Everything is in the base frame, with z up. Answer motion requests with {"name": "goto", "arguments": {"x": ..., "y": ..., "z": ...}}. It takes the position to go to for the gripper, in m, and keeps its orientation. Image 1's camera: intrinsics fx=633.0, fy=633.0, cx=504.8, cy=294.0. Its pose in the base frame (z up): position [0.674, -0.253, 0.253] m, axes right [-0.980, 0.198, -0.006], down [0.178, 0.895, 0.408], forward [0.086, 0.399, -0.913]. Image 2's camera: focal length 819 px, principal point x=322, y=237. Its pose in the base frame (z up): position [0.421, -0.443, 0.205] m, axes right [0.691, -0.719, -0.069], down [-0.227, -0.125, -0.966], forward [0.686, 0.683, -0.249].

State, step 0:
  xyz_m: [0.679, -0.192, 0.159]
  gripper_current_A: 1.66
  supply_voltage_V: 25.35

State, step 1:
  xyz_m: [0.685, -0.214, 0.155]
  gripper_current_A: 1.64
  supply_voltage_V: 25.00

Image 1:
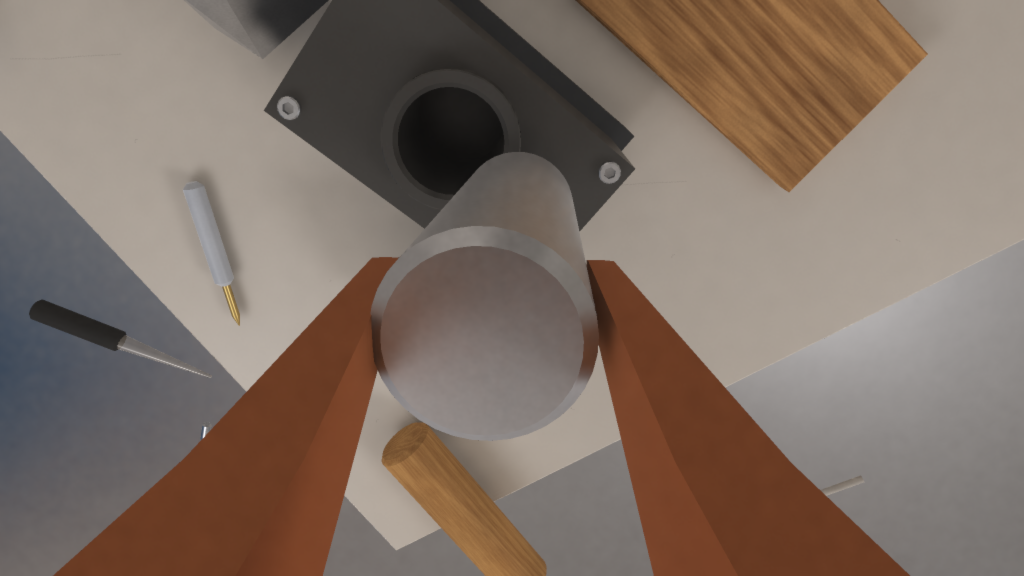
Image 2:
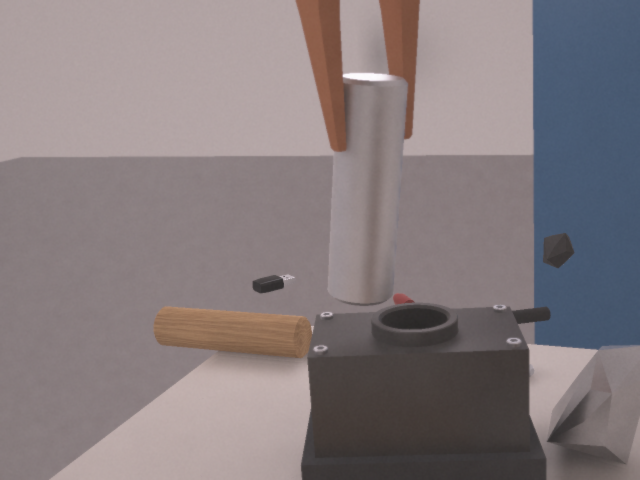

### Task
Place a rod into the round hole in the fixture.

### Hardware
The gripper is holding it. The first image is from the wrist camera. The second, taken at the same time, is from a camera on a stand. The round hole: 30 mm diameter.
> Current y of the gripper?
-0.214 m
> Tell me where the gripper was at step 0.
[0.679, -0.192, 0.159]
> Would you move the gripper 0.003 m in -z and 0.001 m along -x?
{"name": "goto", "arguments": {"x": 0.684, "y": -0.214, "z": 0.152}}
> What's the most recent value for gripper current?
1.64 A
